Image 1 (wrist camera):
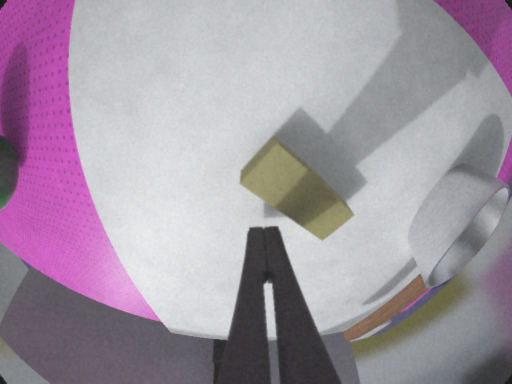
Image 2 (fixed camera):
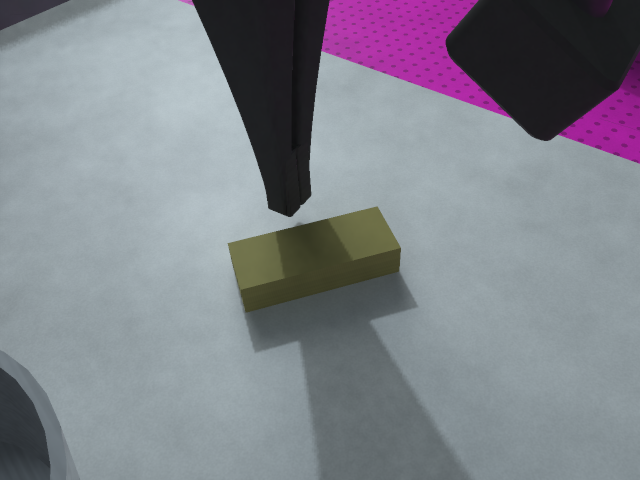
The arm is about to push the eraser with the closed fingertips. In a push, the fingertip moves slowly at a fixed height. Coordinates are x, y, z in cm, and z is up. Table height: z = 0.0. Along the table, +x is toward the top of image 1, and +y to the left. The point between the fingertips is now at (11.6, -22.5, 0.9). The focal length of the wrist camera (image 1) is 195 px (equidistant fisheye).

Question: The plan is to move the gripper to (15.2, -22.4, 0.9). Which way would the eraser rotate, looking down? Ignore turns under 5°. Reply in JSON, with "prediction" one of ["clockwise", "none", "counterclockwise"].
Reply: {"prediction": "clockwise"}

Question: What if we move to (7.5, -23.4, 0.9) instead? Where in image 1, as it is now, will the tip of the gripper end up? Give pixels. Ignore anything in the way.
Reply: (274, 273)

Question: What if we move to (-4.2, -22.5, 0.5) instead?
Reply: (259, 322)
